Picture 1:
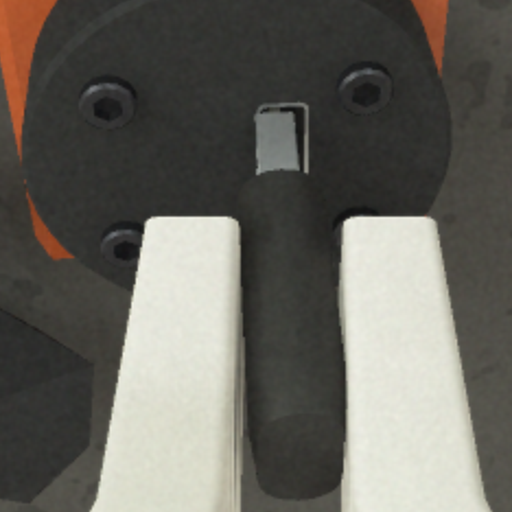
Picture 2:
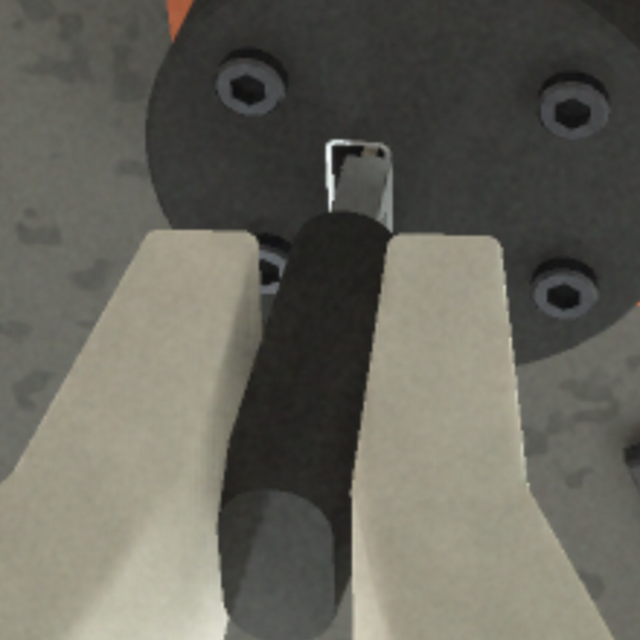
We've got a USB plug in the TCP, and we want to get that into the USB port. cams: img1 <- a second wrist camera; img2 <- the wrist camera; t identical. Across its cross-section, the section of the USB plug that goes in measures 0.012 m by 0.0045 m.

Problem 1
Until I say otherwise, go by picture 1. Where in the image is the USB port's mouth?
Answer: [283, 148]

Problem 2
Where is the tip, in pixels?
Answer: [274, 148]

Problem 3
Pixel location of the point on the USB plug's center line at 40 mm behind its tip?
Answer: [298, 436]

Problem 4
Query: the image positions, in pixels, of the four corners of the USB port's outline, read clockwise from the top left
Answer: [260, 107], [304, 105], [304, 187], [262, 189]

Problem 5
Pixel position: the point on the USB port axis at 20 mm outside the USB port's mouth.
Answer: [298, 265]

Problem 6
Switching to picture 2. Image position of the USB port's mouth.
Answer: [360, 197]

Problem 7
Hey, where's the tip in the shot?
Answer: [370, 207]

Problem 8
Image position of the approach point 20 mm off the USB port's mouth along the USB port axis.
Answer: [317, 353]

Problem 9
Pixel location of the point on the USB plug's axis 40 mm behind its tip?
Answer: [284, 541]

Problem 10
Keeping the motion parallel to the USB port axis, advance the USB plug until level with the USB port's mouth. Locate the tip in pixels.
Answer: [371, 203]

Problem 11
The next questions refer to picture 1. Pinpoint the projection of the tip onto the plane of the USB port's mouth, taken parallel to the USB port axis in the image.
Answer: [274, 145]

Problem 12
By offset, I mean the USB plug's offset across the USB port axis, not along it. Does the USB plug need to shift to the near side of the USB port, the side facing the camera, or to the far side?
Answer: far

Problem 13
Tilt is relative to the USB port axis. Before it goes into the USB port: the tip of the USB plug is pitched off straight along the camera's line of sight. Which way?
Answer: Toward the lens

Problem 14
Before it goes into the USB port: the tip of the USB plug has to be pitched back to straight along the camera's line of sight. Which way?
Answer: Away from the lens

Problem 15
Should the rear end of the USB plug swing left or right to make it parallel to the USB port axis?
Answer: Right

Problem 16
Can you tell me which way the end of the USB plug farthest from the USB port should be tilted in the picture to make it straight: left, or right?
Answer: Right

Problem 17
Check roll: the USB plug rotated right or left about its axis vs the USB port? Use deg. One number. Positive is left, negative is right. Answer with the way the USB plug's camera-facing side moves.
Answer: 0
